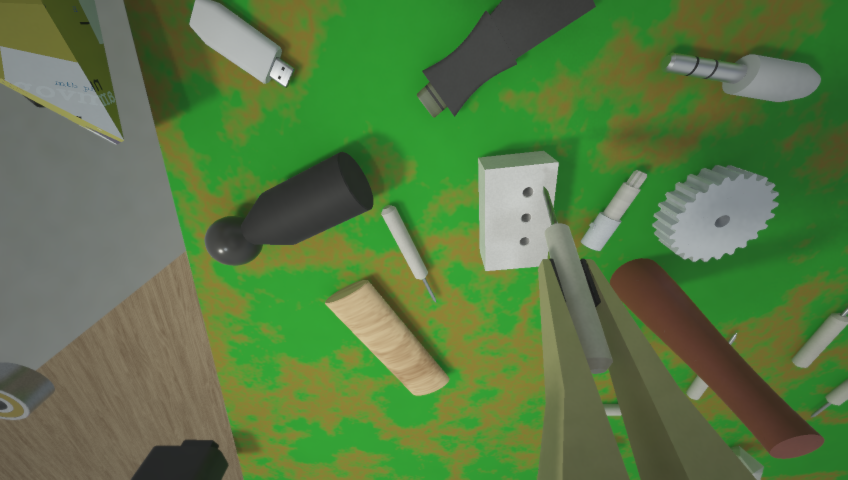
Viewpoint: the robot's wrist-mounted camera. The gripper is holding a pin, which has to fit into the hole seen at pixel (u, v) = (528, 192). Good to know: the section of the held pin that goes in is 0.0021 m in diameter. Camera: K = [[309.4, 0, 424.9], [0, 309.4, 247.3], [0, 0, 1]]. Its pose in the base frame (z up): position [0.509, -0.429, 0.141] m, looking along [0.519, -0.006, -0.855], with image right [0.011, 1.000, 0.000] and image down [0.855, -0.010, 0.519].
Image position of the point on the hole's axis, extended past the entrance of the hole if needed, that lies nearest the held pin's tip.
[539, 207]
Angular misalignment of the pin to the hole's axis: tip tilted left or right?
Right
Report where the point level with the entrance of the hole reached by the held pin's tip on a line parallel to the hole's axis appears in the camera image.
[531, 173]
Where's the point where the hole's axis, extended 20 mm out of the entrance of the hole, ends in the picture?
[543, 212]
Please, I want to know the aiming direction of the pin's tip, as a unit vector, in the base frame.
[-0.34, 0.05, -0.94]
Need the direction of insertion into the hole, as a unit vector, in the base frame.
[0.00, 0.00, -1.00]
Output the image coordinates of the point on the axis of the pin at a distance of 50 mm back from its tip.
[580, 312]
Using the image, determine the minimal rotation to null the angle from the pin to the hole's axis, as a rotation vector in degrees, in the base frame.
[-3, -20, 0]
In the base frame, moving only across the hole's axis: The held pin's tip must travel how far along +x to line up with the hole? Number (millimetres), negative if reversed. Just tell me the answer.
8
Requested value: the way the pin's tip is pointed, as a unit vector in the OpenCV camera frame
[0.05, -0.78, 0.62]
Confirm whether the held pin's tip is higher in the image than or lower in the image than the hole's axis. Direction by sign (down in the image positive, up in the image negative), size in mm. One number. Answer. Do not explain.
-8
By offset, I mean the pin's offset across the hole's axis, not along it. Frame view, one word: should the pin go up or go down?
down
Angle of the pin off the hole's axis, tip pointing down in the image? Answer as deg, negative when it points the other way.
-20
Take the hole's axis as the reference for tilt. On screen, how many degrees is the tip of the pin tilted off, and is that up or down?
20°, up
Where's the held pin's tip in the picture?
[543, 186]
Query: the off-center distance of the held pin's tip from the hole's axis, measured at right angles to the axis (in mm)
8 mm
